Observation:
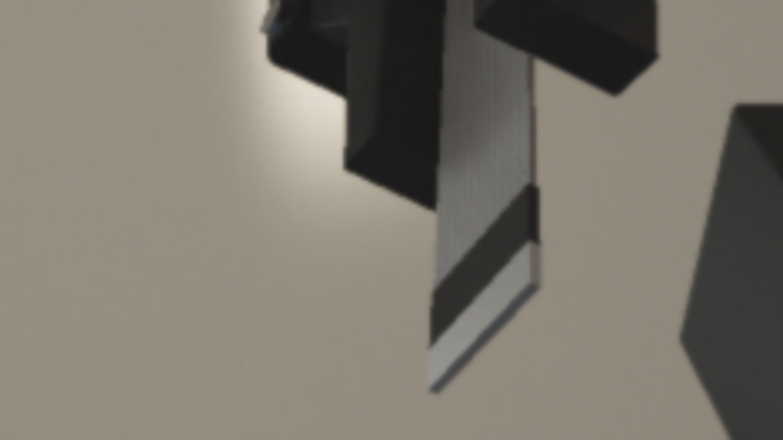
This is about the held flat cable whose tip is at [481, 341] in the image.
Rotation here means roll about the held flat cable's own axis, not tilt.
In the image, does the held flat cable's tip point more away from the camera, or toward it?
Toward
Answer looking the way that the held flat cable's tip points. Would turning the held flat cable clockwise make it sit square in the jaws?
No
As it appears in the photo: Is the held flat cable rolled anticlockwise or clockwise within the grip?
Anticlockwise
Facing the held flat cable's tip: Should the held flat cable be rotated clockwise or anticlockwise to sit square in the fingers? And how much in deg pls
Clockwise, 5°
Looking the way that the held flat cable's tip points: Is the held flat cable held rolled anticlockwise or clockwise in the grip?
Clockwise
